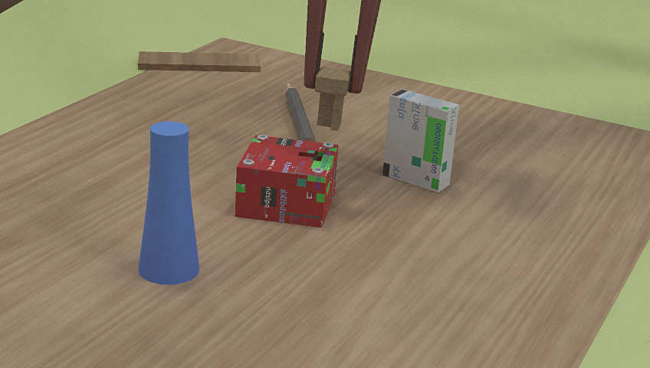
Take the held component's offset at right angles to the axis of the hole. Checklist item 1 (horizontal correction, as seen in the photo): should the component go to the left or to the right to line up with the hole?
Left
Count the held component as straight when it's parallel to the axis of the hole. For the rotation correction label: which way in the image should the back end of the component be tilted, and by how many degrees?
Left, 3°
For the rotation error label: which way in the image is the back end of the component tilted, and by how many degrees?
Right, 3°
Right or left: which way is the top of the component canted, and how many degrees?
Right, 3 degrees
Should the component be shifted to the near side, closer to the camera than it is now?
No
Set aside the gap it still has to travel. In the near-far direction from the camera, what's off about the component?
It's too near the camera.
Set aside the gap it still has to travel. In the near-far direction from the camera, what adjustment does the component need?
Move it farther from the camera.
